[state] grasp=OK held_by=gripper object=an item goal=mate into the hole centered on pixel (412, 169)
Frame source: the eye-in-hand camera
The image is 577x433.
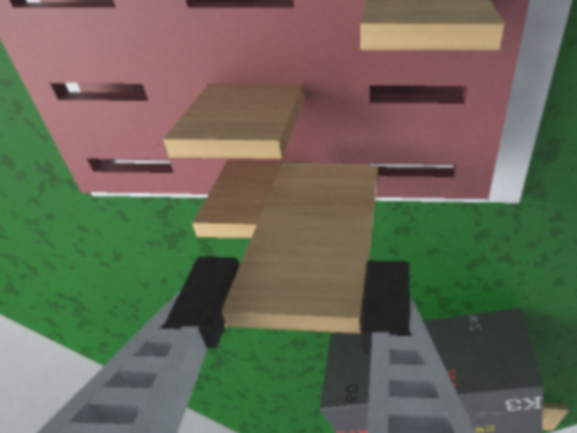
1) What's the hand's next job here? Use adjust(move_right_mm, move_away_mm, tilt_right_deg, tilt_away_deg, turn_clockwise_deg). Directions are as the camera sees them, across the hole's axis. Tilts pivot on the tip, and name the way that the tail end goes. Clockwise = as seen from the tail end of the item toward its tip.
adjust(27.7, 7.1, 1, -1, 0)
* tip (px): [330, 170]
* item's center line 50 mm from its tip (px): [302, 280]
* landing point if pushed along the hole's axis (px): [335, 145]
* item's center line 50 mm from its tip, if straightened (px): [307, 277]
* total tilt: 2°
